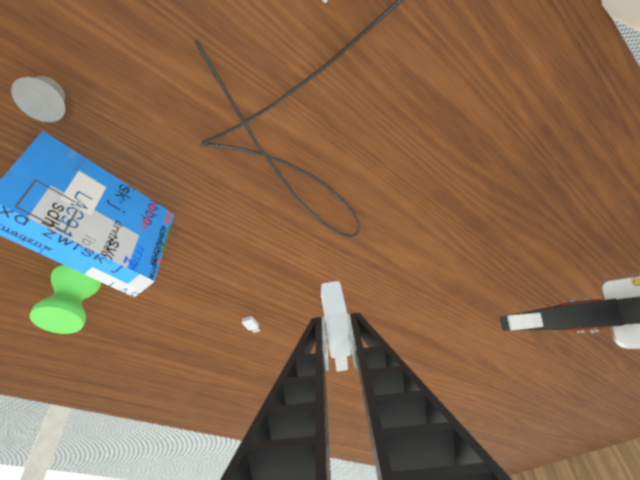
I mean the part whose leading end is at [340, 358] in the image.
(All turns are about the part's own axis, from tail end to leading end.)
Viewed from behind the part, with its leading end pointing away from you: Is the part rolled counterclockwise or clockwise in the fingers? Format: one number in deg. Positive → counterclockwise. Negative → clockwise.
3.6
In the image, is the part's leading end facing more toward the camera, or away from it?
Away
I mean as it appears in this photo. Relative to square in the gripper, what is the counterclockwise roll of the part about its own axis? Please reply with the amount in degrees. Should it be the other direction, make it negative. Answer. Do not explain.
3.6
